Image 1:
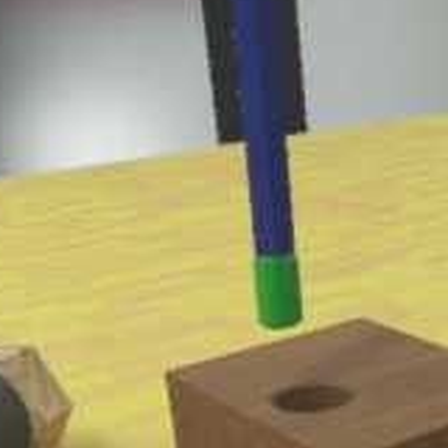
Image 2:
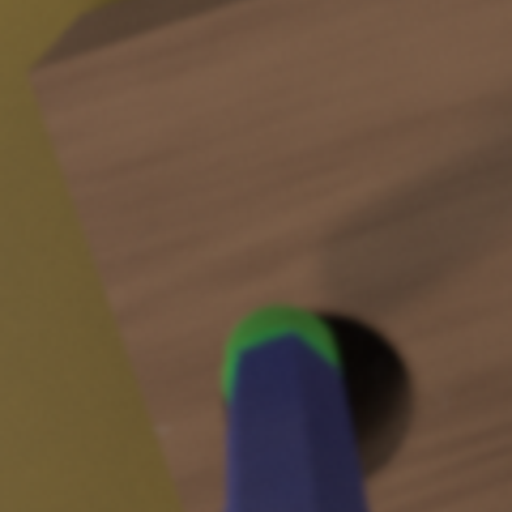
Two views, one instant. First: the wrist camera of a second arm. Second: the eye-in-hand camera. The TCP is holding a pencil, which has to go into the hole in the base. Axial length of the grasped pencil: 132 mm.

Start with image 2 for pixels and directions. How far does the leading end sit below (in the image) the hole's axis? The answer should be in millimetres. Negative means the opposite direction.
-6.7

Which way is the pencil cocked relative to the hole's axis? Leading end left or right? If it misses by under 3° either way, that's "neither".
neither

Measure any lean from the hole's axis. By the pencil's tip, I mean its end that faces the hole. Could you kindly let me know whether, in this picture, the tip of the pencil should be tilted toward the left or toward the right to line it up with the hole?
The tip should be tilted toward the right.

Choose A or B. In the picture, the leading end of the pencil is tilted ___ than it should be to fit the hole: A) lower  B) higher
A

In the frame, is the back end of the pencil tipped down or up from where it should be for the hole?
up
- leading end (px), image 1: (281, 325)
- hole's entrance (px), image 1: (313, 395)
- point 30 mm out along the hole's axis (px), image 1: (298, 234)
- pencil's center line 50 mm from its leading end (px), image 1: (256, 35)
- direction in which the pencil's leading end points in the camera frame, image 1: [0.04, 0.94, 0.34]
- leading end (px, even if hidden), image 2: (280, 357)
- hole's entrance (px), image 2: (322, 404)
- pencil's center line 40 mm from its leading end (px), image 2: (289, 462)
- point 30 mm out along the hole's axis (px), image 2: (322, 508)
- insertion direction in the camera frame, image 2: [0.00, -0.21, 0.98]
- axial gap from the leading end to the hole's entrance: 12.2 mm
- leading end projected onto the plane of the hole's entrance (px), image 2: (283, 323)
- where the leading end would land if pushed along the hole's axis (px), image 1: (287, 387)
